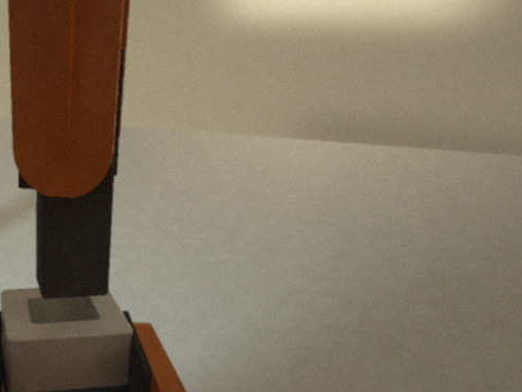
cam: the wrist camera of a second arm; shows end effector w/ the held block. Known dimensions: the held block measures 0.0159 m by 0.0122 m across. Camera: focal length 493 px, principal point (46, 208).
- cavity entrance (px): (61, 308)
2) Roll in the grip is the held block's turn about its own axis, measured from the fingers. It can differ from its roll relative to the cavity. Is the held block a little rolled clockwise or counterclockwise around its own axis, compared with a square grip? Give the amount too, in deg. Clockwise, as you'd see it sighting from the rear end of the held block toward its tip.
counterclockwise, 20 deg
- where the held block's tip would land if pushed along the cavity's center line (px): (70, 309)
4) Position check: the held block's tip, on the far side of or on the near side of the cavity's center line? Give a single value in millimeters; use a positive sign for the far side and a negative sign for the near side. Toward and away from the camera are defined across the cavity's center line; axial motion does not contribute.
-0.1
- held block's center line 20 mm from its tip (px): (72, 208)
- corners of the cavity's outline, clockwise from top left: (25, 298), (88, 294), (101, 319), (31, 324)
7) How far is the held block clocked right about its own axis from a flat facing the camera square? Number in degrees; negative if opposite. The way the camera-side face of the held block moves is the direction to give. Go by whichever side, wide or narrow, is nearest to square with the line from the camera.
12
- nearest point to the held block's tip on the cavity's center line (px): (62, 286)
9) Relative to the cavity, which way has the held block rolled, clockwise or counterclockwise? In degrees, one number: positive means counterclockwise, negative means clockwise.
0
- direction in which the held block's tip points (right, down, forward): [-0.01, 0.96, 0.29]
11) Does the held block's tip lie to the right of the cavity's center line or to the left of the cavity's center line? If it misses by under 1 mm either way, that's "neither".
right
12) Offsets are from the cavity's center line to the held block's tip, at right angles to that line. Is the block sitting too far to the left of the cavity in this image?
No
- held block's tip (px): (70, 286)
